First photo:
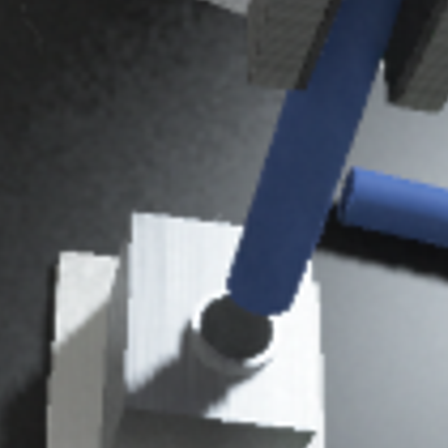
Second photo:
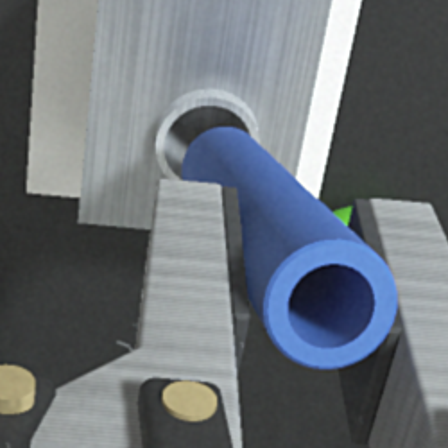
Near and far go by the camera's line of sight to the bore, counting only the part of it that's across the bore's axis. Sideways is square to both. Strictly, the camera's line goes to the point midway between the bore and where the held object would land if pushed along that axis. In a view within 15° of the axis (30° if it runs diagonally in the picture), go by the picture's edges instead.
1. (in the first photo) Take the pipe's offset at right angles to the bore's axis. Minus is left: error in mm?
1.3 mm
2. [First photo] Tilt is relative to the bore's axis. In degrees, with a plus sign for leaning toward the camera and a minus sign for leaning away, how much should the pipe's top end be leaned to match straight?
+16°
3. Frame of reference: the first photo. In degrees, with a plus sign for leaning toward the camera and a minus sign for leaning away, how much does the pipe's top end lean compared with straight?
-16°
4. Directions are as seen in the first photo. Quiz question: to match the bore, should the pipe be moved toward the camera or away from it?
Toward it
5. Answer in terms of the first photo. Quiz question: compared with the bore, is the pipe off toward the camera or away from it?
Away from it
